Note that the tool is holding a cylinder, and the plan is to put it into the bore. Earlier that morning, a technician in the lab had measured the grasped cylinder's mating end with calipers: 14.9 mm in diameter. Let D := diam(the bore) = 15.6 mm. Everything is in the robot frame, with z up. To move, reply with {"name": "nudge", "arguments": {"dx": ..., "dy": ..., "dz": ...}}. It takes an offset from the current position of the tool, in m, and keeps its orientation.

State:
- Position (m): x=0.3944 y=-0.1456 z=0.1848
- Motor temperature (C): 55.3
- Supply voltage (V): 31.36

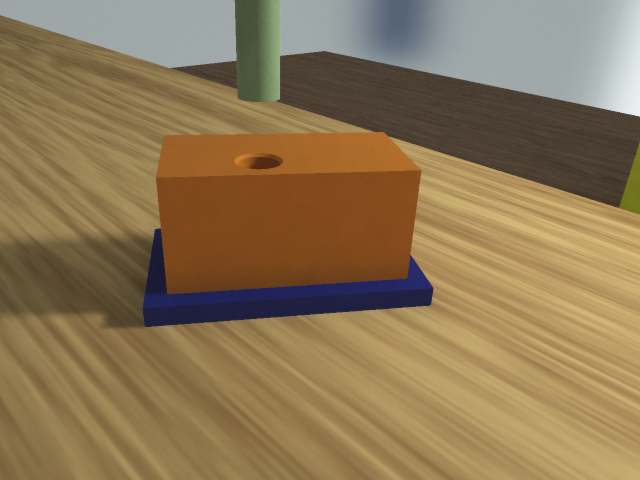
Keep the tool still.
{"name": "nudge", "arguments": {"dx": 0.0000, "dy": 0.0000, "dz": 0.0000}}
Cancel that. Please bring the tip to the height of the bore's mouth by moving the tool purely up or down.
{"name": "nudge", "arguments": {"dx": 0.0000, "dy": 0.0000, "dz": -0.0228}}
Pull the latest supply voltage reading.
31.36 V
